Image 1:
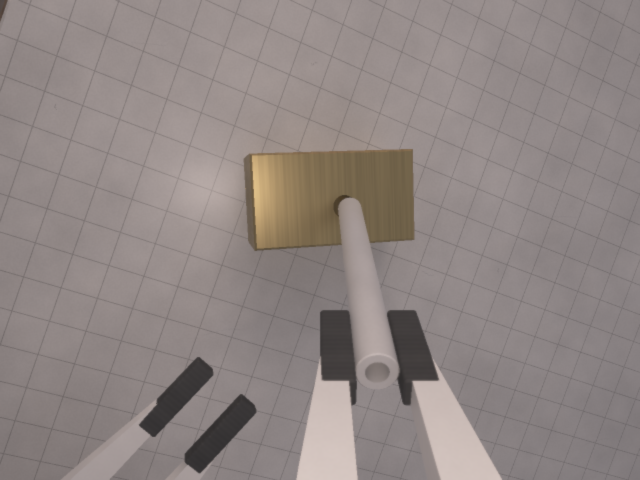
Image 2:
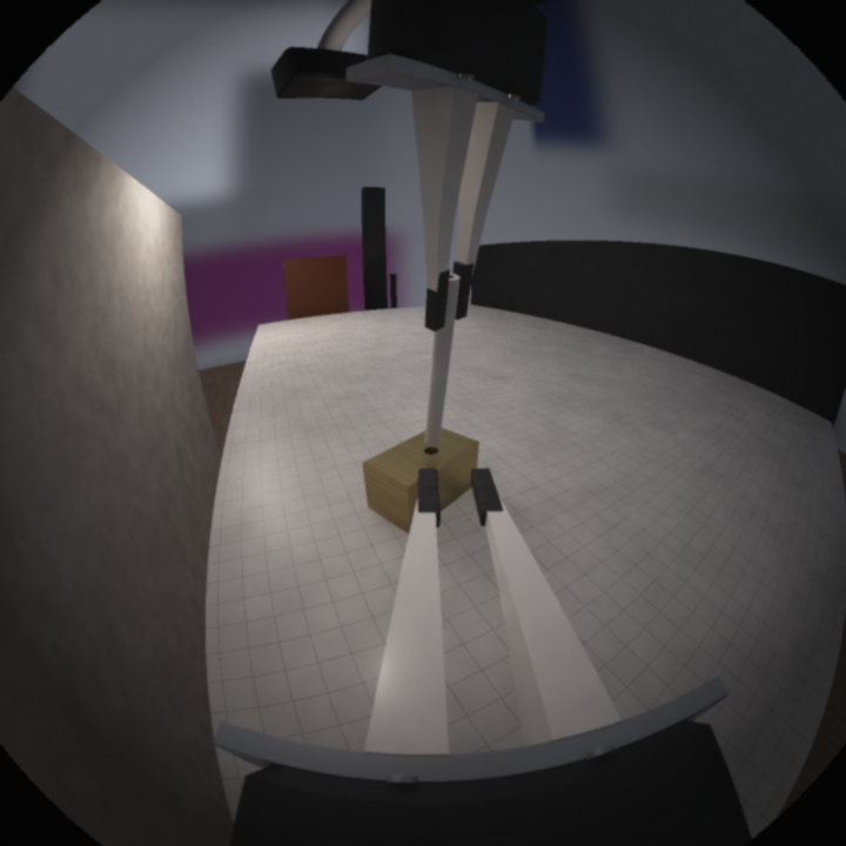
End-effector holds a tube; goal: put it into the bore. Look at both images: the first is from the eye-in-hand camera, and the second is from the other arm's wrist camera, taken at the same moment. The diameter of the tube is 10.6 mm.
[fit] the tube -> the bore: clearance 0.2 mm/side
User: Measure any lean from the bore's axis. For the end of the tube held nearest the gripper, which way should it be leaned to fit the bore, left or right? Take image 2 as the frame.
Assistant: left
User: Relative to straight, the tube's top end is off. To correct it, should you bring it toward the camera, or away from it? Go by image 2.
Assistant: away
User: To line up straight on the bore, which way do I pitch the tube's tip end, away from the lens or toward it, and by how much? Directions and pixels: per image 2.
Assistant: Toward the lens, 20°
